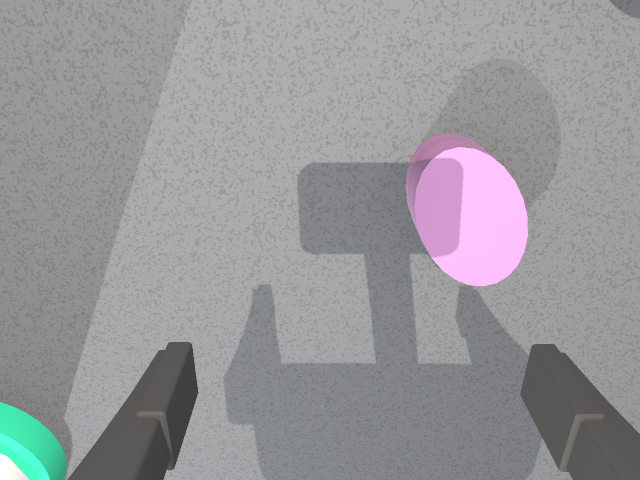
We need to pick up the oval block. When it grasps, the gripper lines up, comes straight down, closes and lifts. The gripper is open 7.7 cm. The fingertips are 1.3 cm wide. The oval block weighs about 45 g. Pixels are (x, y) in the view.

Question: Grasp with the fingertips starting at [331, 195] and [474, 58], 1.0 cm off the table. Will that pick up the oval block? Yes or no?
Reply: No
